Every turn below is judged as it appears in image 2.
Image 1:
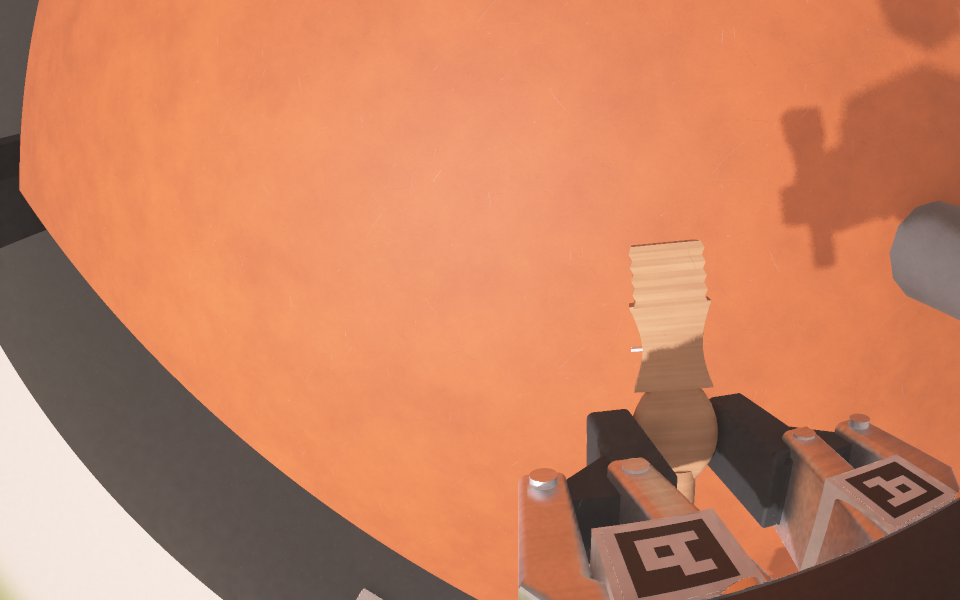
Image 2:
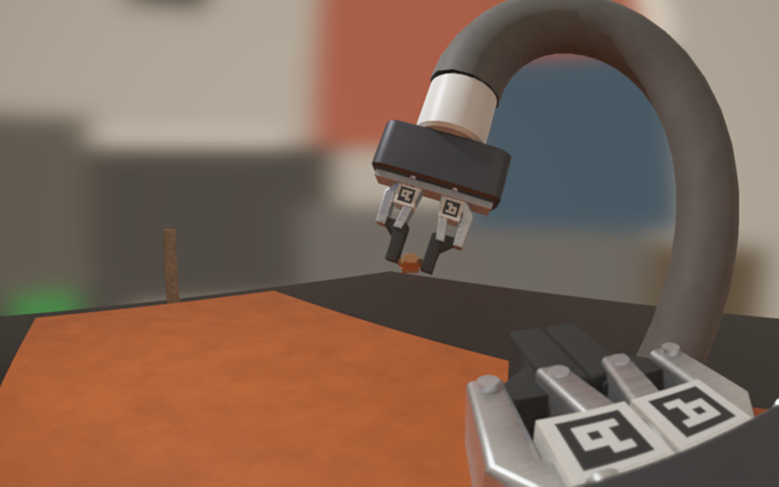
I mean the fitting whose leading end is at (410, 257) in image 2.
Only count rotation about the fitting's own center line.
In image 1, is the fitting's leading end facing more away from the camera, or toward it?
Away

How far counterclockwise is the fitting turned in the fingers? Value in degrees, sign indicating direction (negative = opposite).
18
